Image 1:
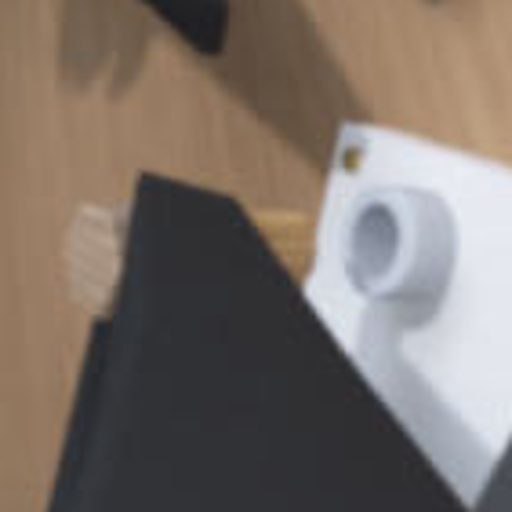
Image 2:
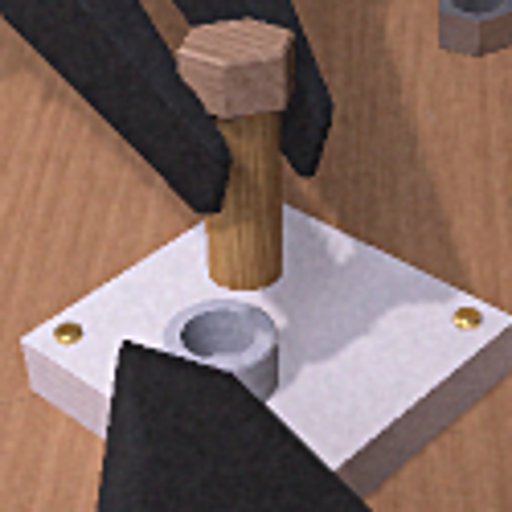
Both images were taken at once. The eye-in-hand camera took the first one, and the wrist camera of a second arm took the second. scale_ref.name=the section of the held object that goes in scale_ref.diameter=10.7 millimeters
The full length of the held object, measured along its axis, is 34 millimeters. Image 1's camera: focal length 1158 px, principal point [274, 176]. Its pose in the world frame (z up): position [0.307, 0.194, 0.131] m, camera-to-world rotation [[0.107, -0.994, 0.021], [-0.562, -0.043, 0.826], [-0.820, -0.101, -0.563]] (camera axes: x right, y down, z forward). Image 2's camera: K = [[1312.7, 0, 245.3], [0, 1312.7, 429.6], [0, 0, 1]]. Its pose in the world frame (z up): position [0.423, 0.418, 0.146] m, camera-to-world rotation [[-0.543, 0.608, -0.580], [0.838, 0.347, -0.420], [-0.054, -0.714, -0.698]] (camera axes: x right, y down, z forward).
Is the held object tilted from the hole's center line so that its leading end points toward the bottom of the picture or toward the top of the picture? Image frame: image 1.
Up
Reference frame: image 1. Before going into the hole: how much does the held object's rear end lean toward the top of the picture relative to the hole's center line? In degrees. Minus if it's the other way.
-7
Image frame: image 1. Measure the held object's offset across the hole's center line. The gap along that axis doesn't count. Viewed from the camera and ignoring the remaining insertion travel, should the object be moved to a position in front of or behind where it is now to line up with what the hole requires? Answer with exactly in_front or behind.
in_front
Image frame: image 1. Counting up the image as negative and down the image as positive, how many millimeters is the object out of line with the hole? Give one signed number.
+2.1 mm
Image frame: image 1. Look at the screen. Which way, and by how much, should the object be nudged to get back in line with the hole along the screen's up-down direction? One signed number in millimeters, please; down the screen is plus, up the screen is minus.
-2.1 mm
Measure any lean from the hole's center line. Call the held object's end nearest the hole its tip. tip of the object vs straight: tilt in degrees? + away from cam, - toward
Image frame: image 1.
+3°
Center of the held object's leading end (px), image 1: [294, 248]
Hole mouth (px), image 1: [374, 240]
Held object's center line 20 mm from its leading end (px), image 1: [179, 255]
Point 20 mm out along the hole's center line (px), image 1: [264, 230]
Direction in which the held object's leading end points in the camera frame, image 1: [0.80, -0.01, 0.60]
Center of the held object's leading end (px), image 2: [245, 271]
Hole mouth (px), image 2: [218, 334]
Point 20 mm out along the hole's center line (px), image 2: [208, 223]
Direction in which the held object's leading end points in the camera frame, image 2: [0.03, 0.79, 0.61]
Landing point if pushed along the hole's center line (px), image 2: [249, 334]
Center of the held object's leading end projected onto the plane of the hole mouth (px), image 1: [356, 253]
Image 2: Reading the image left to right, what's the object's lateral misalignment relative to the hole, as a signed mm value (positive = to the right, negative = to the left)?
+4.6 mm
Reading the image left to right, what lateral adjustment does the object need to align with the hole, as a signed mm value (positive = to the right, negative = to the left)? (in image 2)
-4.6 mm
